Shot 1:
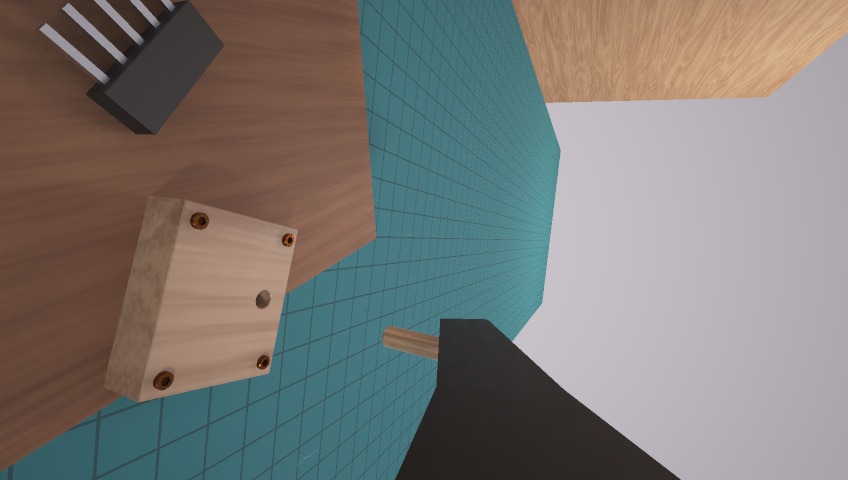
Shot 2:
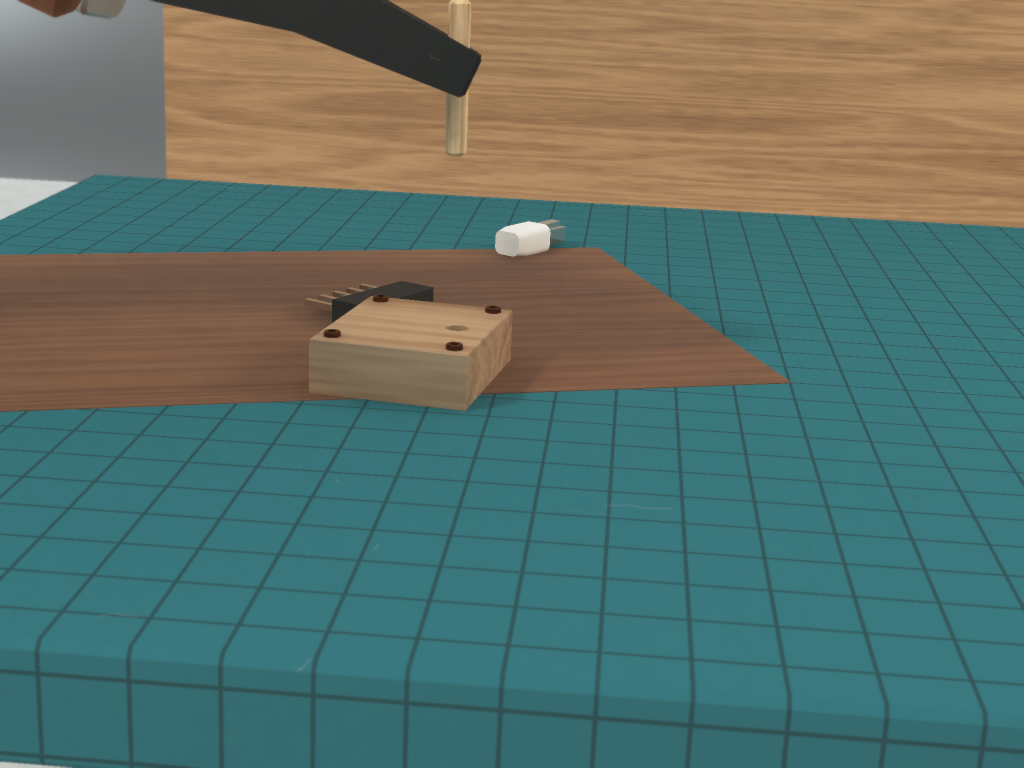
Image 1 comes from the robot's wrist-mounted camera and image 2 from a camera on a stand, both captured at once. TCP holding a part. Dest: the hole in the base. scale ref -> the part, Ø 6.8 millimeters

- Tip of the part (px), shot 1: (385, 335)
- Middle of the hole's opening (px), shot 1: (263, 299)
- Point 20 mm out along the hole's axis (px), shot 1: (304, 309)
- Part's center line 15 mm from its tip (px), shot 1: (427, 346)
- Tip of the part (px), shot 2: (455, 155)
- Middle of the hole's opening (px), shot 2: (457, 327)
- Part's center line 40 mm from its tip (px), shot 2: (459, 23)
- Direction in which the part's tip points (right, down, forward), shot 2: [-0.04, 0.95, 0.29]
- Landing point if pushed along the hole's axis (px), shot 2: (449, 328)
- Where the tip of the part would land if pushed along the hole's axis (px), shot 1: (258, 304)
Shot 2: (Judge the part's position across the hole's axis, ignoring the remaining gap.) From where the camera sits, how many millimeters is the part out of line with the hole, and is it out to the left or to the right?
2.4 mm, to the left
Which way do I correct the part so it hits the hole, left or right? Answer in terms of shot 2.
right
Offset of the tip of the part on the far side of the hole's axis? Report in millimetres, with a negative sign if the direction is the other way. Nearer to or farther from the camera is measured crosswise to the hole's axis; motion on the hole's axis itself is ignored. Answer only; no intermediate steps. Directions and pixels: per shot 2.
-1.4
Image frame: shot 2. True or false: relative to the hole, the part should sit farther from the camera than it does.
True
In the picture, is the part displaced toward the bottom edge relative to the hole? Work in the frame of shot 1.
Yes
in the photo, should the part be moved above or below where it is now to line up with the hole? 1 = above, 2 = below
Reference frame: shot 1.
1
